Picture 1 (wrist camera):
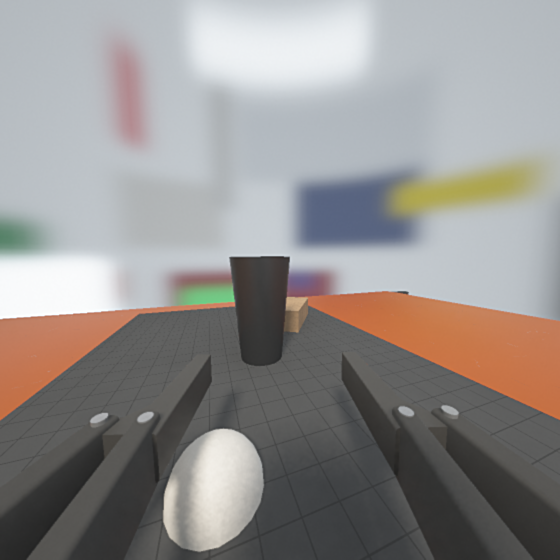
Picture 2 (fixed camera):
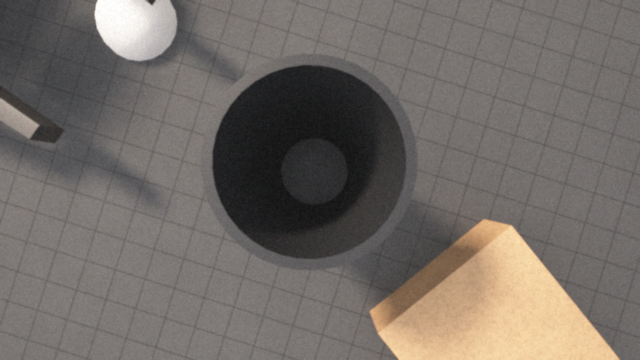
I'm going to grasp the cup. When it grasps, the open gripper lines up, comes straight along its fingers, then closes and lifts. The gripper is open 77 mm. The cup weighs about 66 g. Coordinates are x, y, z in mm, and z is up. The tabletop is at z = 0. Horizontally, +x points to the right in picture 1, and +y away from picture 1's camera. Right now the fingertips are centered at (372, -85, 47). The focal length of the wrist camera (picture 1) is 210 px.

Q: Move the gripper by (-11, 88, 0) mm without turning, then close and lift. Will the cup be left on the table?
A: Yes.

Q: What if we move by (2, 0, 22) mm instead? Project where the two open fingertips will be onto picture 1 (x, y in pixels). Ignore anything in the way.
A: (212, 332) and (344, 330)

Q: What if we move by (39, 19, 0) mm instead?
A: (278, 353) and (390, 351)

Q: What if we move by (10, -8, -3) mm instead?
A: (224, 381) and (363, 378)

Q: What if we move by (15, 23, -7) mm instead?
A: (244, 361) and (353, 359)
